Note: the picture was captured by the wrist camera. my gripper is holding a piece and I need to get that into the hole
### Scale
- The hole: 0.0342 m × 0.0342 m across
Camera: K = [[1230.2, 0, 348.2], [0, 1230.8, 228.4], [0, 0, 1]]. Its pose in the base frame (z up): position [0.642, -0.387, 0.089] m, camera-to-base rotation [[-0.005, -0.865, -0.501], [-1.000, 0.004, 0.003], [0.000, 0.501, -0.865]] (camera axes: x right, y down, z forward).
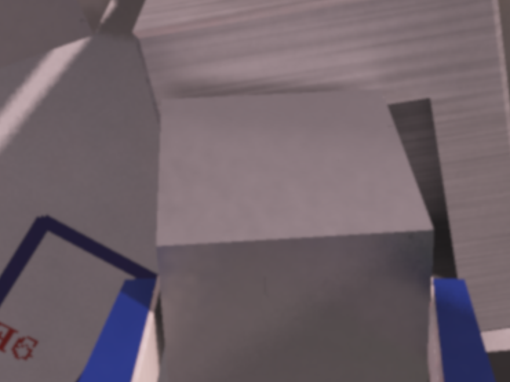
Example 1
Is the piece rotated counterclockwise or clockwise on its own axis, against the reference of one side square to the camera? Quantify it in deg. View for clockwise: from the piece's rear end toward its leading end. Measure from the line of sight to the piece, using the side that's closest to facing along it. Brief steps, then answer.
Across its leading end, its midline runs from x=169, y=198 to x=380, y=186
Square to the camera, that would run from x=170, y=207 to x=379, y=176
So it's rolled about 6° clockwise
Answer: Clockwise, 6°
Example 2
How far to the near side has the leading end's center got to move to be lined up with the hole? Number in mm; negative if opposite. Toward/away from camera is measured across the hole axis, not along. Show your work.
Leading end at x=275, y=192, hole at x=339, y=210
Gap along the axis ≈ 2.5 mm
Pushed straight in, it lands at x=276, y=184
Its miss has a component of 21.8 px to the near side
Scale that way ≈ 5.49 px/mm
Offset = 21.8 / 5.49 = 4.0 mm
Answer: -4.0
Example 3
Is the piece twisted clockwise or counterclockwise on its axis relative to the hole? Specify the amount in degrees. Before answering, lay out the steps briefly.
Across its leading end, its midline runs from x=169, y=198 to x=380, y=186
Matched to the hole, that would run from x=172, y=214 to x=378, y=170
So it's rolled about 10° clockwise
Answer: Clockwise, 10°
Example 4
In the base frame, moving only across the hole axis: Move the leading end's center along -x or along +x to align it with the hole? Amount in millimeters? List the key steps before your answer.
Move right ≈ 10.4 mm, along [-0.07, -1.00, 0.00]
Move to the far side ≈ 4.0 mm, along [-1.00, 0.07, 0.00]
x: 10.4 × -0.07 + 4.0 × -1.0 = -4.7 mm
Answer: -x, 4.7 mm
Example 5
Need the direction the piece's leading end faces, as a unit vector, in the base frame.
[-0.02, 0.12, -0.99]
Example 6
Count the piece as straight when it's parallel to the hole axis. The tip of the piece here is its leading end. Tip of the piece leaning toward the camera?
No
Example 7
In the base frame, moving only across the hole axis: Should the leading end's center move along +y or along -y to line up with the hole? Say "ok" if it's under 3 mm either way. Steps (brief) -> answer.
Move right ≈ 10.4 mm, along [-0.07, -1.00, 0.00]
Move to the far side ≈ 4.0 mm, along [-1.00, 0.07, 0.00]
y: 10.4 × -1.0 + 4.0 × 0.07 = -10.1 mm
Answer: -y
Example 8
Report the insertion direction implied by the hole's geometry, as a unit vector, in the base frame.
[0.00, 0.00, -1.00]
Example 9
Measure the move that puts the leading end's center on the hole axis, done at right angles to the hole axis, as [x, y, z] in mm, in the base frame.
[-4.7, -10.1, 0.0]
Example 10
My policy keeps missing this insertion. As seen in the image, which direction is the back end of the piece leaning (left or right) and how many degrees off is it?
Right, 7 degrees
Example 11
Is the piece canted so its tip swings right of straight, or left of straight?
Left
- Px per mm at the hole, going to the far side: 5.4
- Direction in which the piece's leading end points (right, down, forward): [-0.12, -0.48, 0.87]
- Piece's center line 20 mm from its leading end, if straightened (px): x=268, y=258
